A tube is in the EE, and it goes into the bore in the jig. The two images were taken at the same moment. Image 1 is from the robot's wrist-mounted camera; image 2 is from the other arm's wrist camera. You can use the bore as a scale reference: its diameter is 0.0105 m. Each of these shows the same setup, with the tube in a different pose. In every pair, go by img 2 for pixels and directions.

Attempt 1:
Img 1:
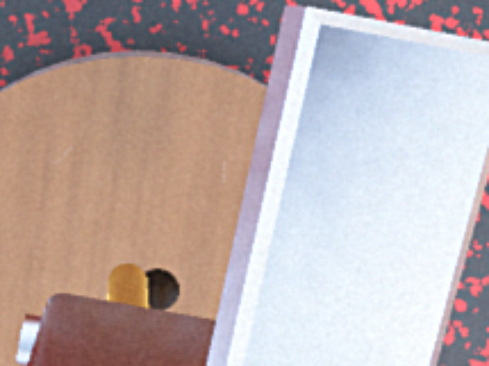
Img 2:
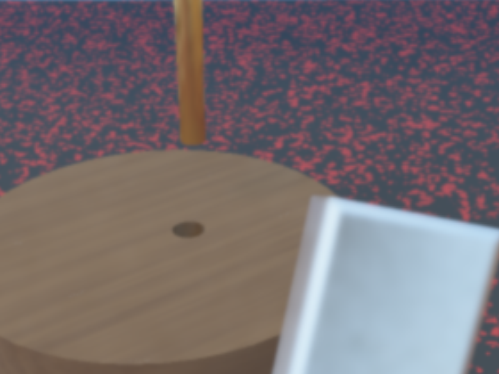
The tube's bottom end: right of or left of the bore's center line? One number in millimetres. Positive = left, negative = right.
-3
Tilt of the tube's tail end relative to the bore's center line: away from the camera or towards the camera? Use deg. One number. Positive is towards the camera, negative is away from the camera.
0
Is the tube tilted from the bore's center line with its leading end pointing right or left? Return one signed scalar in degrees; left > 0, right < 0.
1
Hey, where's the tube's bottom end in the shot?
(193, 140)

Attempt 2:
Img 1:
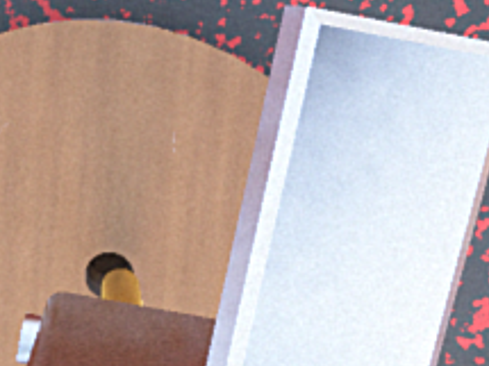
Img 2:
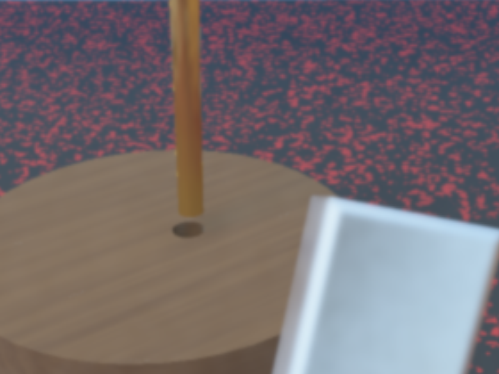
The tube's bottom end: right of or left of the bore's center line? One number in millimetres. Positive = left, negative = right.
-1
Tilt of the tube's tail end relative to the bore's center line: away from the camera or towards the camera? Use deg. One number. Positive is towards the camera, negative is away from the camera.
0
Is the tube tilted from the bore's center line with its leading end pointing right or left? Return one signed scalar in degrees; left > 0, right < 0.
1
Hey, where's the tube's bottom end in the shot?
(191, 211)

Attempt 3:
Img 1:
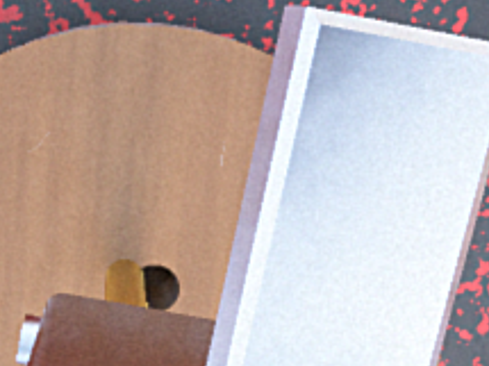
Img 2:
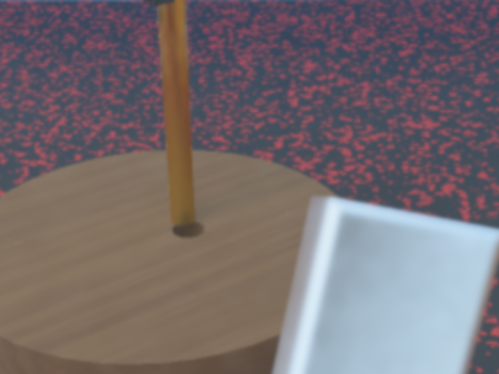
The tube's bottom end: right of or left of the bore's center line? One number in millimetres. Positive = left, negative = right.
2
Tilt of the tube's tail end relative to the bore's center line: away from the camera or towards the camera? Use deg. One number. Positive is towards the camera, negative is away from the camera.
0
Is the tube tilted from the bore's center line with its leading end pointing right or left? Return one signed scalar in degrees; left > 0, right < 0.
0
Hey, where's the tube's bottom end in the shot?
(183, 219)
